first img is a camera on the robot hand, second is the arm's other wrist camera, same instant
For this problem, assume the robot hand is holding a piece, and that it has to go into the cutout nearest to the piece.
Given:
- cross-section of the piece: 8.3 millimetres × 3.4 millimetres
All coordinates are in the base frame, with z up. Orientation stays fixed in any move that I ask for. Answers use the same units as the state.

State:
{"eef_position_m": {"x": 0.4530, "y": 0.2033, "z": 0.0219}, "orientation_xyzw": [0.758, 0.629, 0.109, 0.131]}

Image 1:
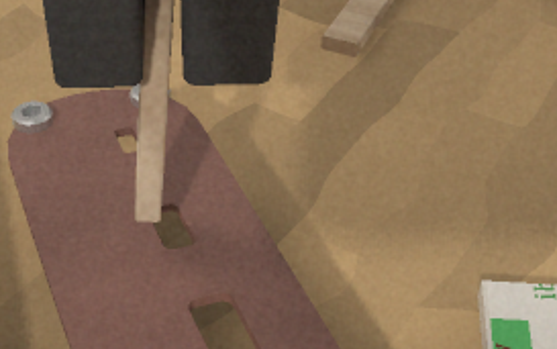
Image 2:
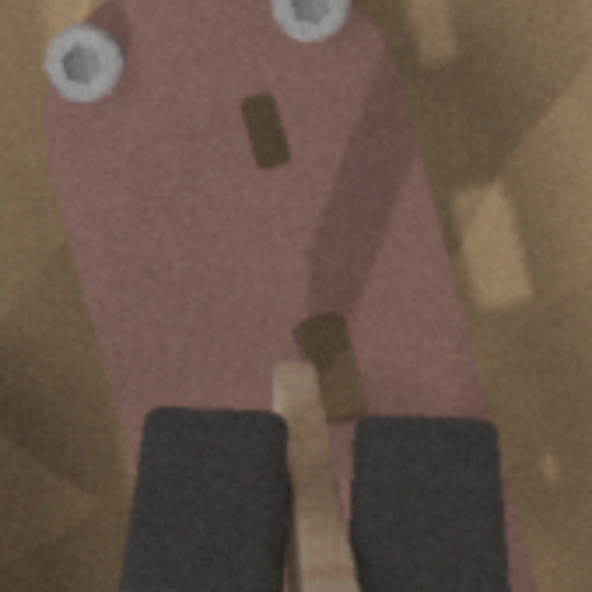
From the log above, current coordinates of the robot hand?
{"x": 0.4530, "y": 0.2033, "z": 0.0219}
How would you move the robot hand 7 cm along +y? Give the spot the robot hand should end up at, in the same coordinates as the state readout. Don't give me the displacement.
{"x": 0.4530, "y": 0.2733, "z": 0.0219}
